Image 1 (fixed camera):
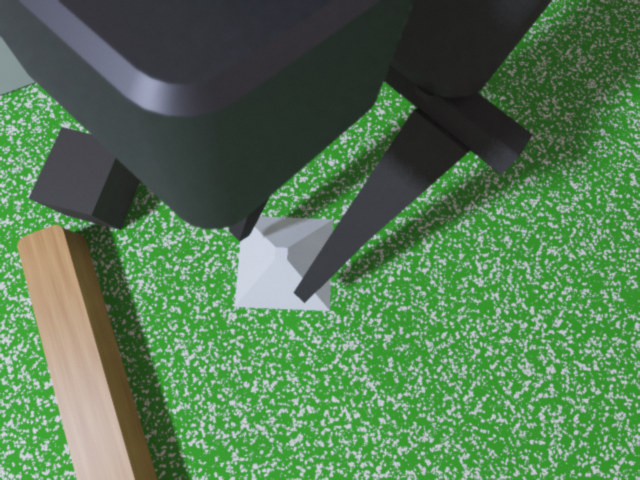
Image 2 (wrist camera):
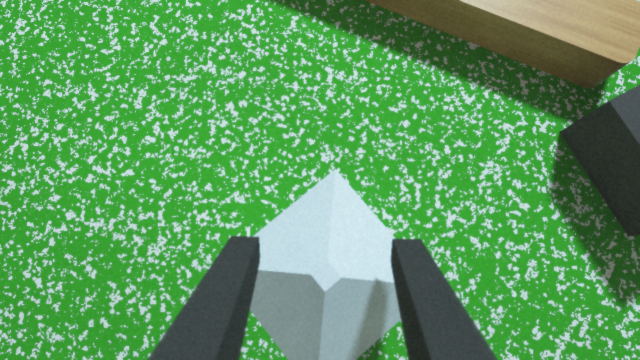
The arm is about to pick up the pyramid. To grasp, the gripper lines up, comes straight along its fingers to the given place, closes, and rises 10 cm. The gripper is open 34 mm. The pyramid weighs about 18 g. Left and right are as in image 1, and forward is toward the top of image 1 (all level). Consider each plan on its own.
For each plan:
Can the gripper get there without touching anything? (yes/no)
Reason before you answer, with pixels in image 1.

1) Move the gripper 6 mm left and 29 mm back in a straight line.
Path of the gripper's tip: (270, 264) to (255, 329)
Height above the table: 25 mm to 25 mm
Nothing is in the way.
Answer: yes

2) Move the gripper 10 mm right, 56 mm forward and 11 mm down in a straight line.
Path of the gripper's tip: (270, 264) to (295, 161)
Height above the table: 25 mm to 13 mm
Nothing is in the way.
Answer: yes
